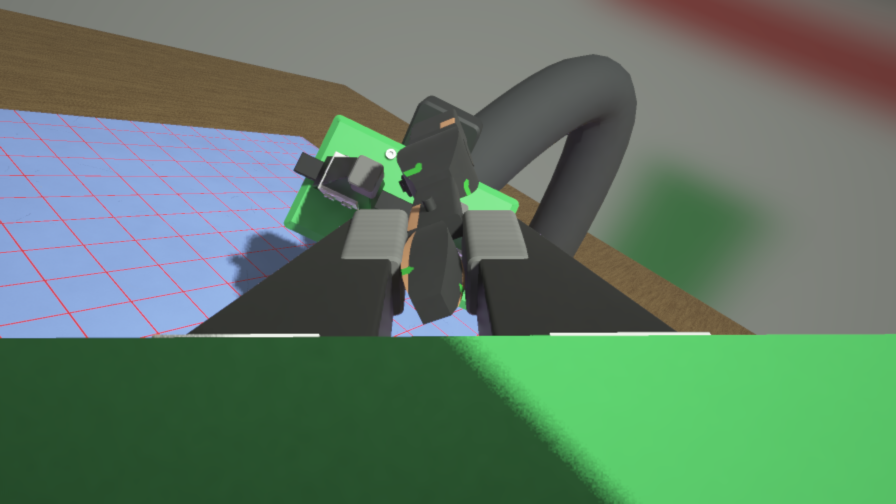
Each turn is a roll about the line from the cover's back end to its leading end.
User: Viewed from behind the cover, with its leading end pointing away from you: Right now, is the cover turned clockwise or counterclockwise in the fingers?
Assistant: Counterclockwise

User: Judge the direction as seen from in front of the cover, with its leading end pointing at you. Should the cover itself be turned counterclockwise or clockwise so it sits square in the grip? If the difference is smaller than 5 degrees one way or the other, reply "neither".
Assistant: Counterclockwise
